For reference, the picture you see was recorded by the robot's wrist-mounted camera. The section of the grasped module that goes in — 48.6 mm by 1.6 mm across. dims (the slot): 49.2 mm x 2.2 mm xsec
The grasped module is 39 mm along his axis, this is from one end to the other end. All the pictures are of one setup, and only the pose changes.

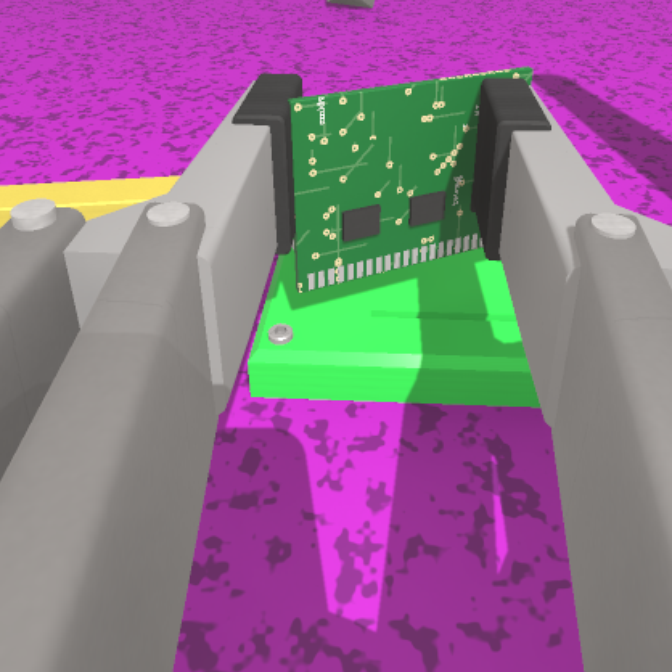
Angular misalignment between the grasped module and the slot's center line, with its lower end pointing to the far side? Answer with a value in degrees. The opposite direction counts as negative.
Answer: 0
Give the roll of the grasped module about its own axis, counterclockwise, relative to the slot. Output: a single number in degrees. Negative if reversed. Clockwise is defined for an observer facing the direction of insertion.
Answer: 26
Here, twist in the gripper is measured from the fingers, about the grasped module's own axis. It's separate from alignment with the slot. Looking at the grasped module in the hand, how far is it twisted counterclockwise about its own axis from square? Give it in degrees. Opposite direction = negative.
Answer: 26
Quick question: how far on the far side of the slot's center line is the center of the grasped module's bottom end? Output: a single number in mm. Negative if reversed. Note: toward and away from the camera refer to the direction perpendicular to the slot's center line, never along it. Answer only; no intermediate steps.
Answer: 1

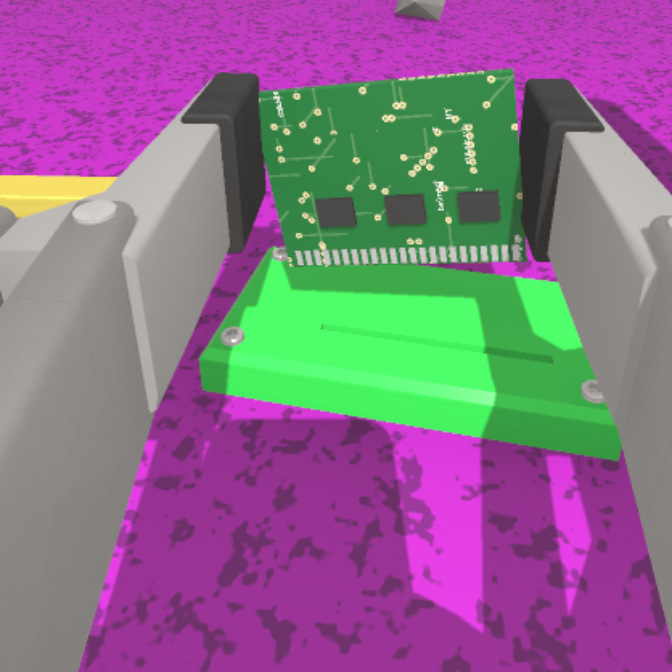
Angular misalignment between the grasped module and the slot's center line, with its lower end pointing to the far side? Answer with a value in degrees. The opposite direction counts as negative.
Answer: 0
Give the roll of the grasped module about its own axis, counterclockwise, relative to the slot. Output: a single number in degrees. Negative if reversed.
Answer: 1
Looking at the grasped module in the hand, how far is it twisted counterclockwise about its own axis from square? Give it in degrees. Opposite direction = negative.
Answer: -9
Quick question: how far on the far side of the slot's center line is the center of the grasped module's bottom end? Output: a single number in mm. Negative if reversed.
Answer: 1

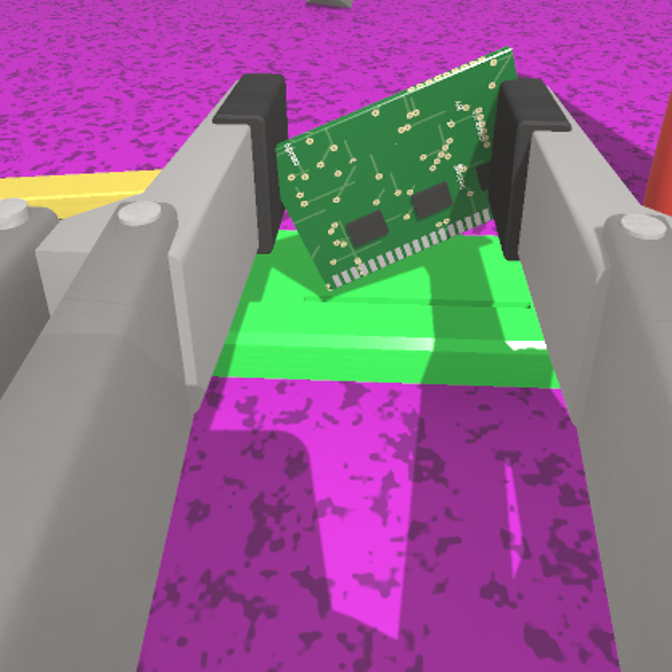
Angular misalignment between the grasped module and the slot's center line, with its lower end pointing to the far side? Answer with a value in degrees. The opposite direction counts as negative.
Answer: 17
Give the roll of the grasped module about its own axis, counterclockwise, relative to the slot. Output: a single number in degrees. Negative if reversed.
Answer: 17
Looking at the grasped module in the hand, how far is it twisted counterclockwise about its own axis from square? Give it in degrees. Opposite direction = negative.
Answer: 19
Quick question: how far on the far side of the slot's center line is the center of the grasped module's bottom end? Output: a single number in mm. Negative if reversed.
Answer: 2

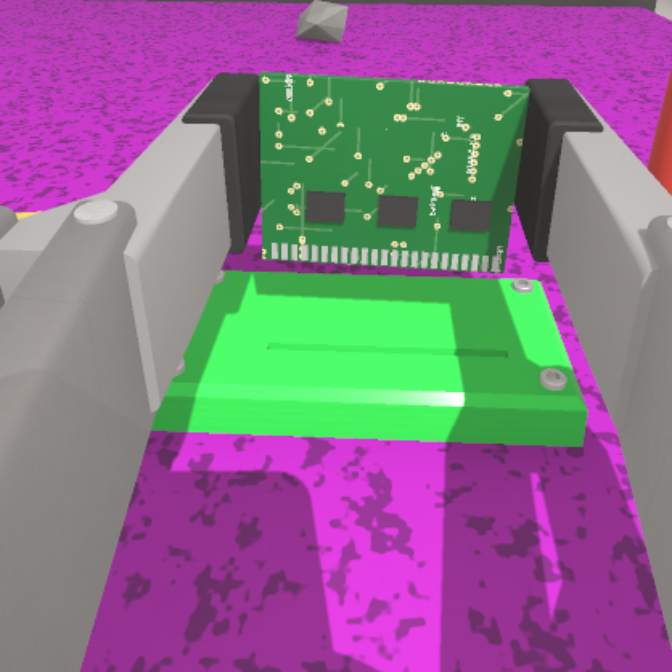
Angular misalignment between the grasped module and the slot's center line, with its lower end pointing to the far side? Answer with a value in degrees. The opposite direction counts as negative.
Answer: 0
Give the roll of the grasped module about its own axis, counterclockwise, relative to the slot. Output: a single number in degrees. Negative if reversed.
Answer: 0
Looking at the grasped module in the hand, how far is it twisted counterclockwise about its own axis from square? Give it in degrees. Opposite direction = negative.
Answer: 0
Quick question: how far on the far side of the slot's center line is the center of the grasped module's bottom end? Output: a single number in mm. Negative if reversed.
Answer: 5

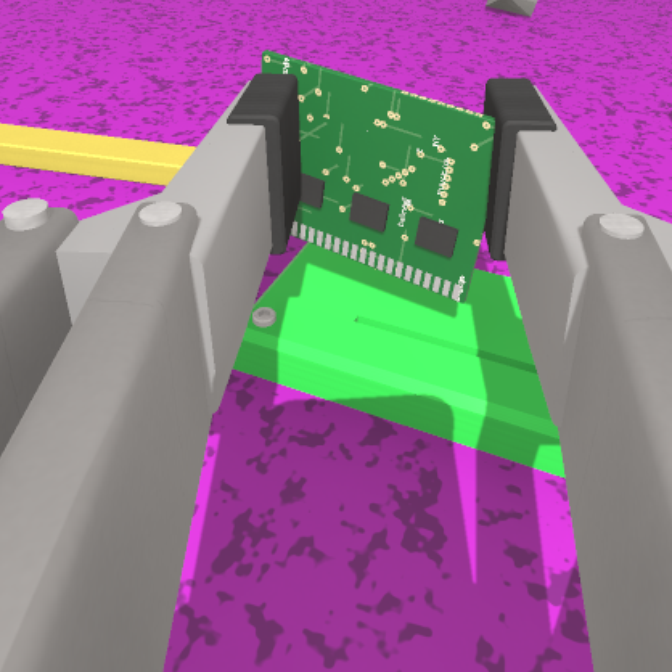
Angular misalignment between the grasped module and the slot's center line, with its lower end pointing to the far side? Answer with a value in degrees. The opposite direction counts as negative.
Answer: 2
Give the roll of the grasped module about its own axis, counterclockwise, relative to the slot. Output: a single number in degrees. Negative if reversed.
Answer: -4
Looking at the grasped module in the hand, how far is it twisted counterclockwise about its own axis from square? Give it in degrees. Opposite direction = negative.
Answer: -23
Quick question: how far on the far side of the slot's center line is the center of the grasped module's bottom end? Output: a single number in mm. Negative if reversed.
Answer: 9
